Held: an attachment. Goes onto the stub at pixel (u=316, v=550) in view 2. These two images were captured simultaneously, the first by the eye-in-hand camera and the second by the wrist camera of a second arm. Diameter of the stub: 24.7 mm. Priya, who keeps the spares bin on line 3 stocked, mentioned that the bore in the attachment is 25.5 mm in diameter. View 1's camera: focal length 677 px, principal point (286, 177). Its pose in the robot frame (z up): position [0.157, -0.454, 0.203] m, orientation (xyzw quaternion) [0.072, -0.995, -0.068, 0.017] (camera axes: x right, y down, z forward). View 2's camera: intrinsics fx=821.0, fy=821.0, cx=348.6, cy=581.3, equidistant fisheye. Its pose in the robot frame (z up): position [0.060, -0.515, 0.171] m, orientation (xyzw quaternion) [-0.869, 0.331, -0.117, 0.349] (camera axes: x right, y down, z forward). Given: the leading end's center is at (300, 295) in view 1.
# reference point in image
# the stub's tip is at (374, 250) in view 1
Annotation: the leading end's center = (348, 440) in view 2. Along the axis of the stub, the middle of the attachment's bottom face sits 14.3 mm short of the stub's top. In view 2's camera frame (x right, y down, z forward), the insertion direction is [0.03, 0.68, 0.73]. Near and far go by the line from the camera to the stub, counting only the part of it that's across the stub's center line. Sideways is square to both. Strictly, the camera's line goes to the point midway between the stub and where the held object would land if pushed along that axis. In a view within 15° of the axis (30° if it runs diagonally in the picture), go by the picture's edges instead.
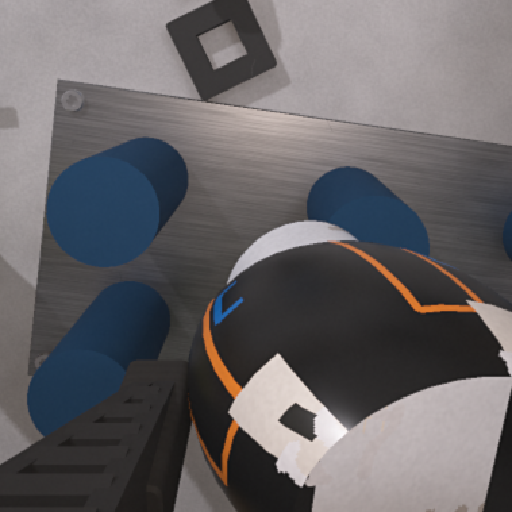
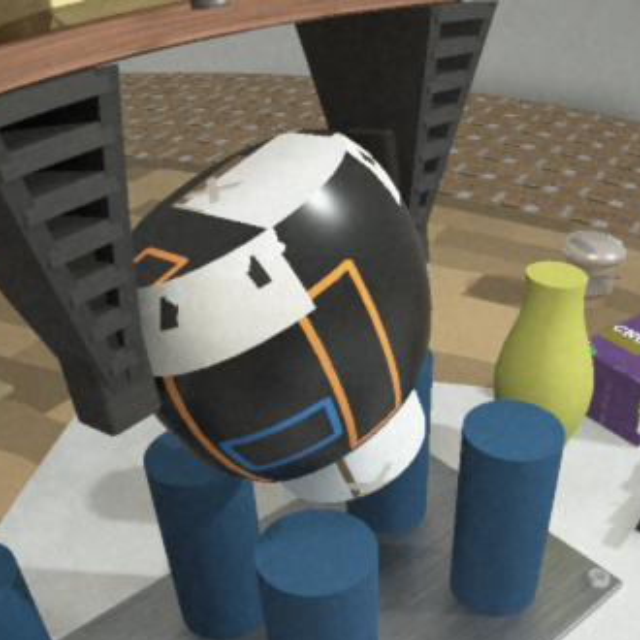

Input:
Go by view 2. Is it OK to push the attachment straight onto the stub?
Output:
Not yet. Tilt the attachment's rear end 18 degrees to the right and 8 degrees away from the viewer, pivoting on its leading end. Shift the attachment 0.0076 m to the left and 0.0163 m toward the viewer. Then slide it straight on.

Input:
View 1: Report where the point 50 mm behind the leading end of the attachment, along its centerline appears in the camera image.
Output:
(427, 451)

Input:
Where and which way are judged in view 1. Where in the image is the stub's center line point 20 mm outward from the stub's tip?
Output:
(390, 275)

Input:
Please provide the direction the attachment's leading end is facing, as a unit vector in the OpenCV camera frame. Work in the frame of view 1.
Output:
[-0.32, -0.26, 0.91]

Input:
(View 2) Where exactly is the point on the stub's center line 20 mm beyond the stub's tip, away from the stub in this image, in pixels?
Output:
(309, 471)

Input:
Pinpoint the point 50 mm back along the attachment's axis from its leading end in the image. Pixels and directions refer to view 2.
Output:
(248, 239)

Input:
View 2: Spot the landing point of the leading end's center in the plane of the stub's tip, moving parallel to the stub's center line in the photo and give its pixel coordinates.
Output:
(350, 494)

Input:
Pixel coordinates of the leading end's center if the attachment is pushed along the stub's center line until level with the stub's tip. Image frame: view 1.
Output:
(297, 275)
